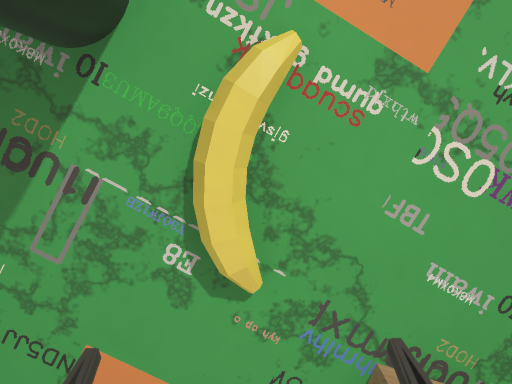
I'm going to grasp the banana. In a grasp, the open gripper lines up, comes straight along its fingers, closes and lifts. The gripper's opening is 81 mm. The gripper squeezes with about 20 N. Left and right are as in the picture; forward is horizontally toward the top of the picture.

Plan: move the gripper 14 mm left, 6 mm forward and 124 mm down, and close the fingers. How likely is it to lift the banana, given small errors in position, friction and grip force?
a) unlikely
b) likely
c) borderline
b

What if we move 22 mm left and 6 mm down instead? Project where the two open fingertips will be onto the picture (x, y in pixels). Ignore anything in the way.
[32, 341] and [307, 332]

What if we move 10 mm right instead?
[137, 351] and [422, 342]

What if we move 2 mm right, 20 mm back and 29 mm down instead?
[139, 355] and [360, 348]

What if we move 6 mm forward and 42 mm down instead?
[137, 272] and [348, 267]

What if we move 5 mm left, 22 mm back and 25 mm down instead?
[116, 367] and [344, 359]

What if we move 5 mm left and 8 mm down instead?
[92, 337] and [360, 328]
